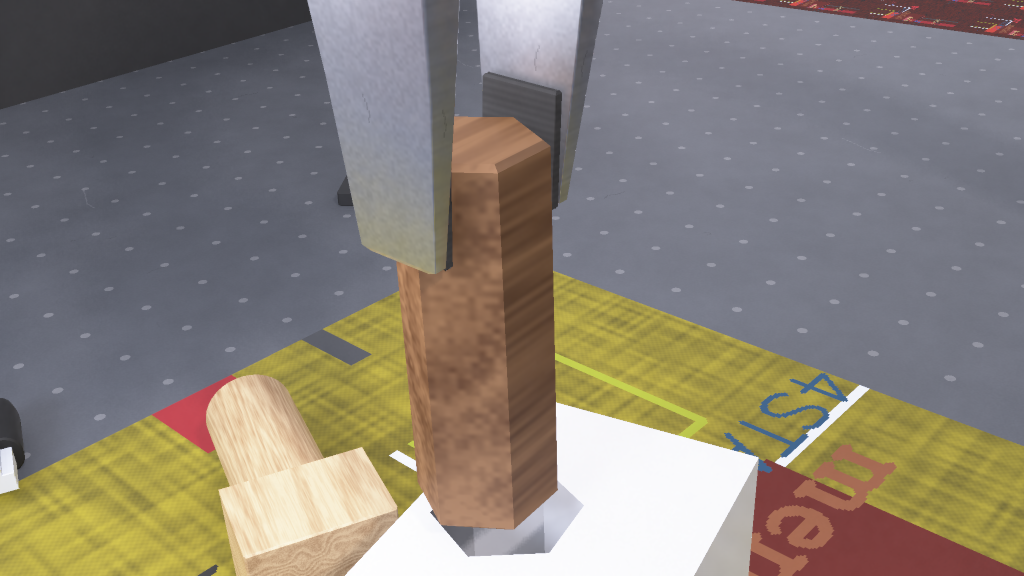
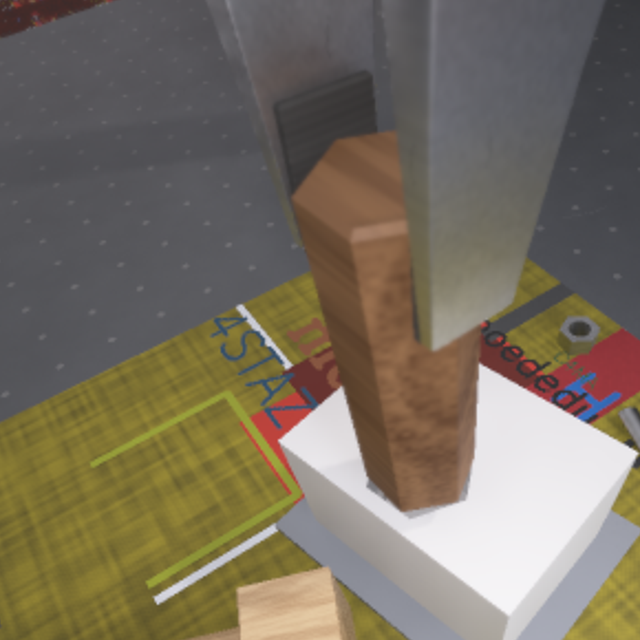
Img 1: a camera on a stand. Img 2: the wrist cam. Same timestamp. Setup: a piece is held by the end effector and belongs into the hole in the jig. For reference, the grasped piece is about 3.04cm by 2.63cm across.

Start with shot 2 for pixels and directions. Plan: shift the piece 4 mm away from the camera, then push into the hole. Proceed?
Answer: Not yet. Turn the piece 9° counterclockwise, as seen from its top. Then make that move, and slide it straight in.
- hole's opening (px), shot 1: [507, 508]
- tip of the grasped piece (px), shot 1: [487, 490]
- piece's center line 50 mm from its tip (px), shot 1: [475, 285]
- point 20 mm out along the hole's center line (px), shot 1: [503, 434]
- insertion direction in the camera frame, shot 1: [0.04, 0.88, 0.47]
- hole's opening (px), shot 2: [421, 469]
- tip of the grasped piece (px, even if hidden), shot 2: [421, 469]
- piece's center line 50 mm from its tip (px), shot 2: [406, 329]
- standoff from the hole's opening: 6 mm
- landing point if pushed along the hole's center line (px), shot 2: [422, 481]
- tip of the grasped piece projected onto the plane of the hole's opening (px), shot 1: [488, 513]
